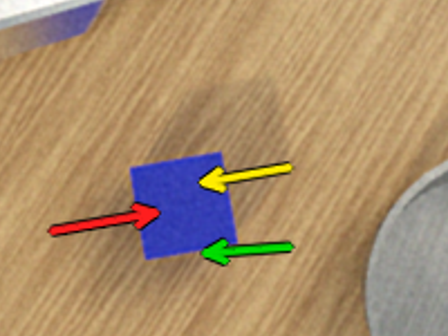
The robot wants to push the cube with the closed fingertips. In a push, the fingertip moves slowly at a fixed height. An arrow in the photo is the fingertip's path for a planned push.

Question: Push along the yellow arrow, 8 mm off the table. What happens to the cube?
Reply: It slides, and turns counterclockwise by about 15° (seen from above).
